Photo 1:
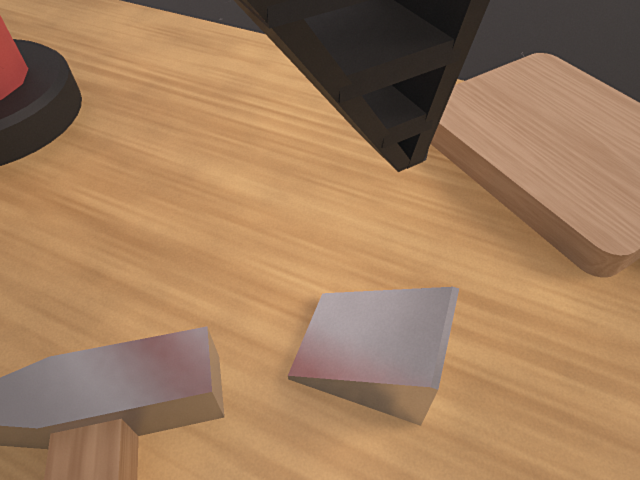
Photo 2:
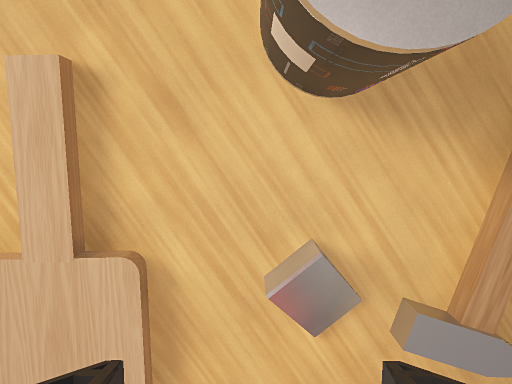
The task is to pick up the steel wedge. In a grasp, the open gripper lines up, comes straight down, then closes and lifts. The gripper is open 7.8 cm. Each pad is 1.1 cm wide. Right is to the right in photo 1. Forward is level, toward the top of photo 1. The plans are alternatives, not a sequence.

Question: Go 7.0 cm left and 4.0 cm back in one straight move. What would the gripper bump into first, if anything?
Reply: Nothing

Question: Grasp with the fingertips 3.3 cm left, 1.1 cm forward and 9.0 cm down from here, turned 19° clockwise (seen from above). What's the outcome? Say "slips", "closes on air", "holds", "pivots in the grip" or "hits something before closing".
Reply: slips

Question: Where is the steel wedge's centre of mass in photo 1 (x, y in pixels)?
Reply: [387, 347]
